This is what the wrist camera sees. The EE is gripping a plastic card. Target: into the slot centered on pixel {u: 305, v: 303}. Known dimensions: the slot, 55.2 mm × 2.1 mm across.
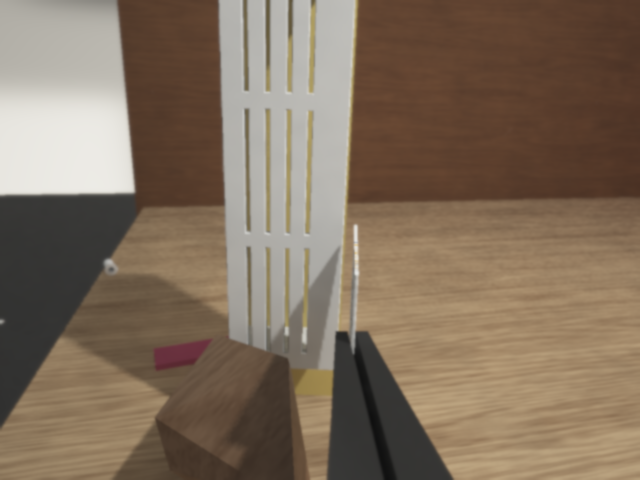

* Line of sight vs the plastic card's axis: 16°
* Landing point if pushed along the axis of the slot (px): (351, 276)

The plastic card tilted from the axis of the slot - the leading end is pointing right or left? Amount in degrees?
4° right

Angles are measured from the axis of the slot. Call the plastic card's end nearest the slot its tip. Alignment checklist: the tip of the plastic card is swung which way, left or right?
right
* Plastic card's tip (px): (352, 283)
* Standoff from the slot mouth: 0.0078 m
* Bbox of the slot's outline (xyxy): [301, 249, 308, 352]
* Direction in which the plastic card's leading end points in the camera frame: [0.09, -0.17, 0.98]

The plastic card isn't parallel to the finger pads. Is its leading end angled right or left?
Right
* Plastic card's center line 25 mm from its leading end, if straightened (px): (356, 307)

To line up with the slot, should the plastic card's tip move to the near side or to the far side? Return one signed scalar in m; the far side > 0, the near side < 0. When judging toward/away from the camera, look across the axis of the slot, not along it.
0.0135

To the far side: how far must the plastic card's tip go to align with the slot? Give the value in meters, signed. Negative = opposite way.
0.0135

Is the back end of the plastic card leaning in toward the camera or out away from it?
toward
